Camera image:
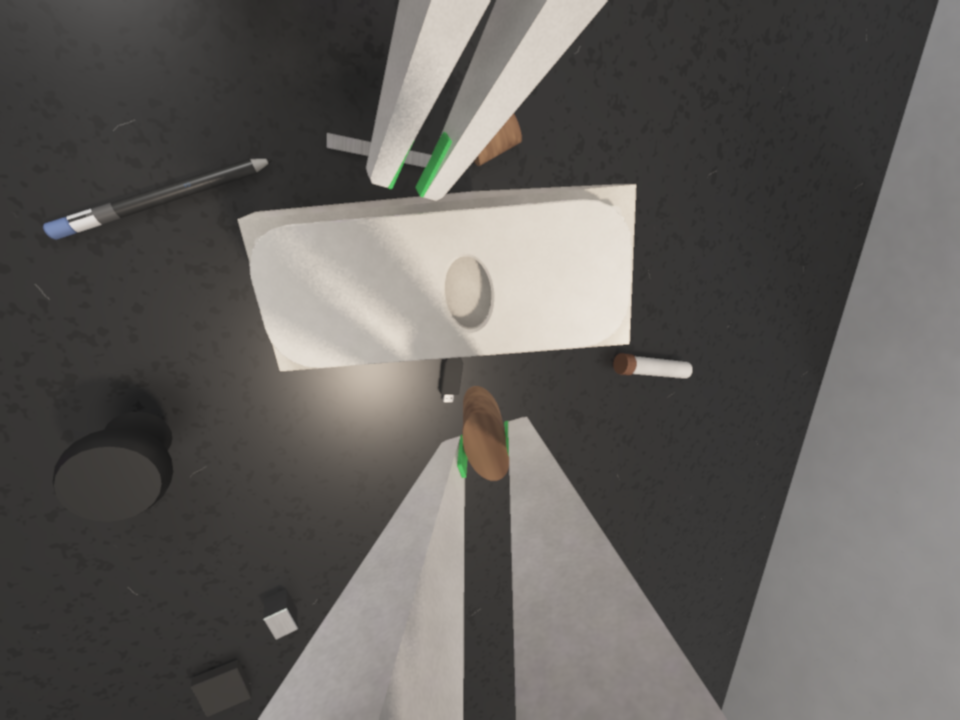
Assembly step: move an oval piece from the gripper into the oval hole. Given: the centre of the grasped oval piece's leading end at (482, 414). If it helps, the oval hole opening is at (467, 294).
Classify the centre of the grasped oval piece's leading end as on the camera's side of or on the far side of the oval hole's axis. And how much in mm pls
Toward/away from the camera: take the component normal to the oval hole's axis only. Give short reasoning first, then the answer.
Leading end at (482, 414), oval hole at (467, 294)
Gap along the axis ≈ 4.9 mm
Pushed straight in, it lands at (482, 408)
Its miss has a component of 112.5 px away from the camera
Scale that way ≈ 2.53 px/mm
Offset = 112.5 / 2.53 = 44.5 mm
So: 44.5 mm to the far side
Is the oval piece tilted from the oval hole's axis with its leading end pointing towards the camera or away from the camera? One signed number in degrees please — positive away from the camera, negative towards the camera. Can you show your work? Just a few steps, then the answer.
Leading end at (482, 414)
30 mm back along its center line: (486, 443)
If it were straight, that would be at (482, 458)
The difference has a component of 14.1 px towards the camera
At about 2.7 px/mm, that's 14.1 / 2.7 = 5.2 mm
Its back end leans asin(5.2 / 30) = 10° that way, so its leading end points away from the camera
So: 10
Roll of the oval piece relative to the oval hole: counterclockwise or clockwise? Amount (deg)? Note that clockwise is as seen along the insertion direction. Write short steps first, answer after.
Across its leading end, its midline runs from (465, 419) to (498, 408)
Matched to the oval hole, that would run from (464, 415) to (499, 412)
So it's rolled about 14° counterclockwise
So: 14° counterclockwise
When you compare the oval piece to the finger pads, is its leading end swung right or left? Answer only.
left
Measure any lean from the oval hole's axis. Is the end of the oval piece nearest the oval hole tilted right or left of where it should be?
left
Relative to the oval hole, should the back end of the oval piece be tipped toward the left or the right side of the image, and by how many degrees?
Toward the left side, 2 degrees
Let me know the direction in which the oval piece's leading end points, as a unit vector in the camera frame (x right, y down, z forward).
[-0.05, -0.22, 0.97]
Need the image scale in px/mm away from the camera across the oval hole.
2.8
